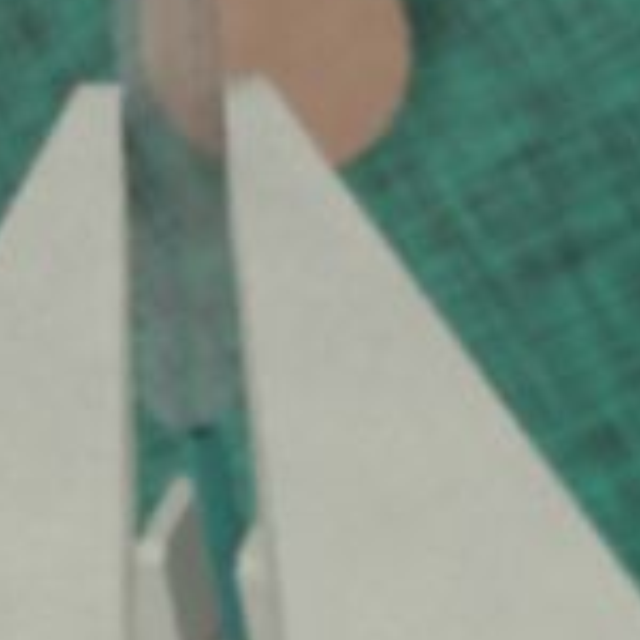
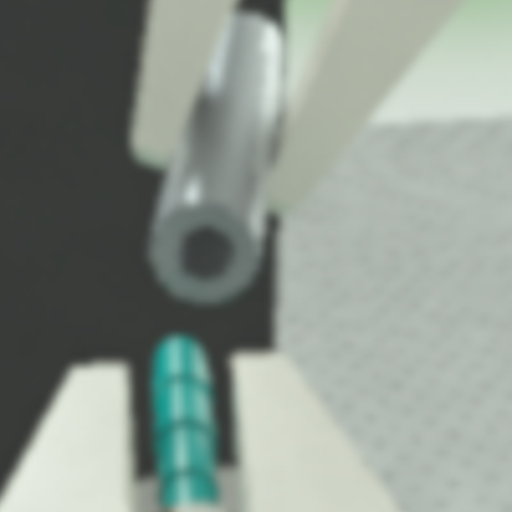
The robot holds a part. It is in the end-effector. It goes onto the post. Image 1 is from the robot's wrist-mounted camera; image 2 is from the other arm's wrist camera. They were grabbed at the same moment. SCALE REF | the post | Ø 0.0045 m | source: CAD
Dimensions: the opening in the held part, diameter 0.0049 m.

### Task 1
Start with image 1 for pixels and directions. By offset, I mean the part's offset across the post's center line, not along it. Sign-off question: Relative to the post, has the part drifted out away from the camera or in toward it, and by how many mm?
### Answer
In toward the camera, 6 mm
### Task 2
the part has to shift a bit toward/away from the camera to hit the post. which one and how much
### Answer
away, 6 mm
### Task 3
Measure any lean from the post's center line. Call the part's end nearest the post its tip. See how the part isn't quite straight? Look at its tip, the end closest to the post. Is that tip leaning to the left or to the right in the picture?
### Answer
Left
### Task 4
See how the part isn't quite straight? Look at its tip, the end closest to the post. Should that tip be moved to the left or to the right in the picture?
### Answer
Right
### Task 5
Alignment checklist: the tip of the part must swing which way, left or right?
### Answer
right
